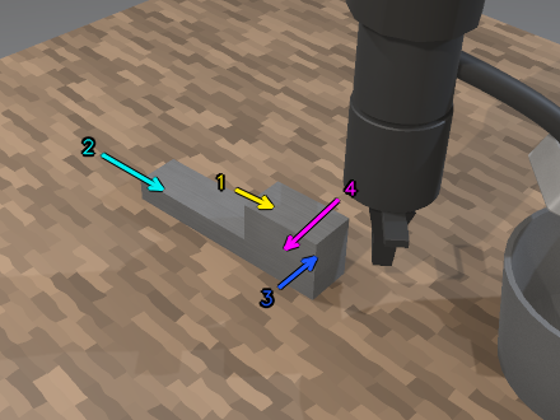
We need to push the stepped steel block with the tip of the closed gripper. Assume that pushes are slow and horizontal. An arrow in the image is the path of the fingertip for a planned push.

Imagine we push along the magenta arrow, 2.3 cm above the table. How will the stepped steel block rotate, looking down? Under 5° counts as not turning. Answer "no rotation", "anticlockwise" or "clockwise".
clockwise
